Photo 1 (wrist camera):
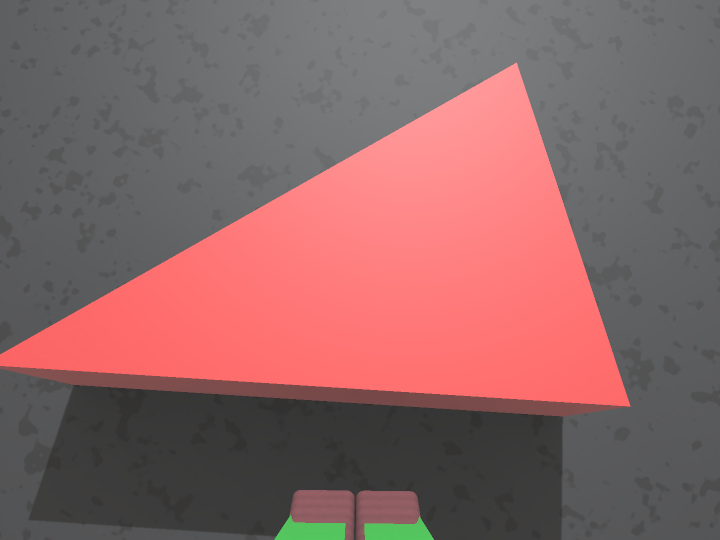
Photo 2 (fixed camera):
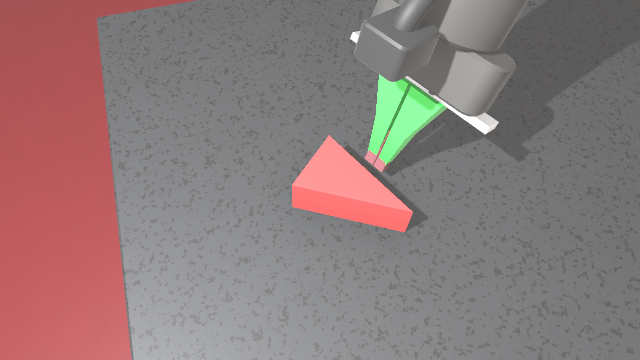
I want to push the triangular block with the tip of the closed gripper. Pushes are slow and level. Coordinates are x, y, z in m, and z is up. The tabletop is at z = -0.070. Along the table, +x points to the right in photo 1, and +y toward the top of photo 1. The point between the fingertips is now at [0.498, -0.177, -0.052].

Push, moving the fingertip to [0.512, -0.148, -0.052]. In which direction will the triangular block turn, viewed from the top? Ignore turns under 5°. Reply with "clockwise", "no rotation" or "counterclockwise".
counterclockwise

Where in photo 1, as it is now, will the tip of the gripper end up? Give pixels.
[440, 328]

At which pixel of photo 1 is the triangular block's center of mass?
[377, 293]
